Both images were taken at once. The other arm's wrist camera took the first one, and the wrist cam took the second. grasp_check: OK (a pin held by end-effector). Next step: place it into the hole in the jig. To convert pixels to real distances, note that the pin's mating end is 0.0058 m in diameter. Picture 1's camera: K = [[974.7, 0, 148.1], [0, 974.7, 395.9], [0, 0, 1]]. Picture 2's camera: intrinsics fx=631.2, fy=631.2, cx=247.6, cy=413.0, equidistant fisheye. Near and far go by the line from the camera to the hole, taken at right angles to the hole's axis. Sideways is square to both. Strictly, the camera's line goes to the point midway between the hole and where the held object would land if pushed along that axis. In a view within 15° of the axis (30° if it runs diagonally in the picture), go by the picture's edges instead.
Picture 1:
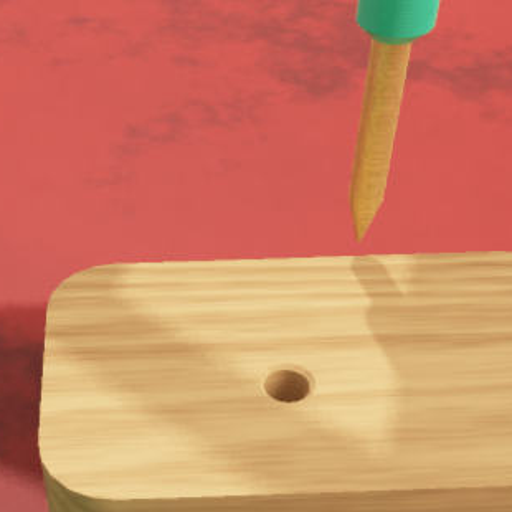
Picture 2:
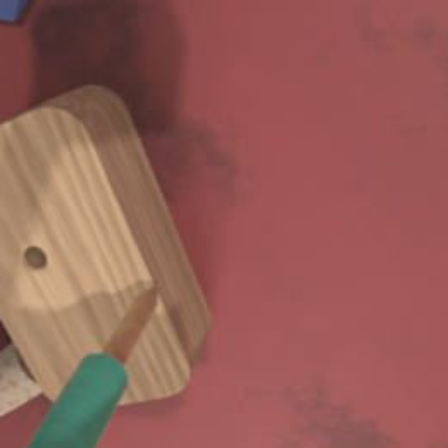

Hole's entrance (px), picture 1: (287, 382)
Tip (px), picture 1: (358, 239)
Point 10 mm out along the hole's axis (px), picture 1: (293, 333)
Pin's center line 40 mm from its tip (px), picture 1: (396, 13)
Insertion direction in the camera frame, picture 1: [0.02, 0.70, 0.71]
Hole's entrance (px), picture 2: (34, 258)
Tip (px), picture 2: (156, 286)
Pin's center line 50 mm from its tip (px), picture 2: (84, 408)
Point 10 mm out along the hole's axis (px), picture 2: (17, 275)
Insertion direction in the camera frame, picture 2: [0.17, -0.63, 0.76]
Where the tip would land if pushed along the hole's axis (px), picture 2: (158, 282)
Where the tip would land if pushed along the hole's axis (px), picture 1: (356, 250)
